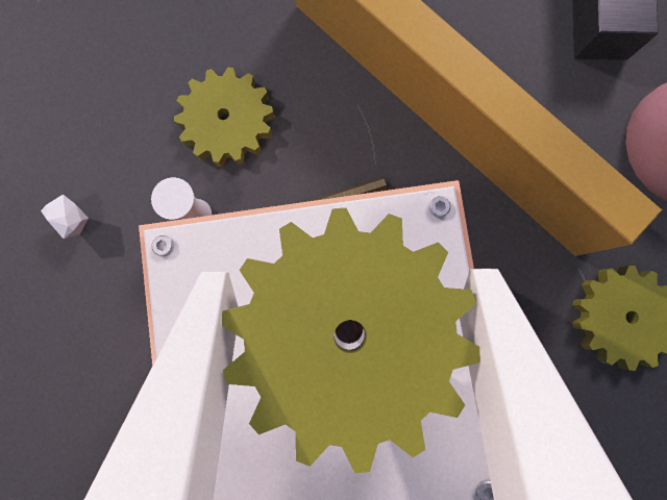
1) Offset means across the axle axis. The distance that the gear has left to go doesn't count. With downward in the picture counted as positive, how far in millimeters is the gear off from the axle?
+1 mm
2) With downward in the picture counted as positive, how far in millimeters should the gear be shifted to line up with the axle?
-1 mm
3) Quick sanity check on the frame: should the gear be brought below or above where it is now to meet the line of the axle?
Above
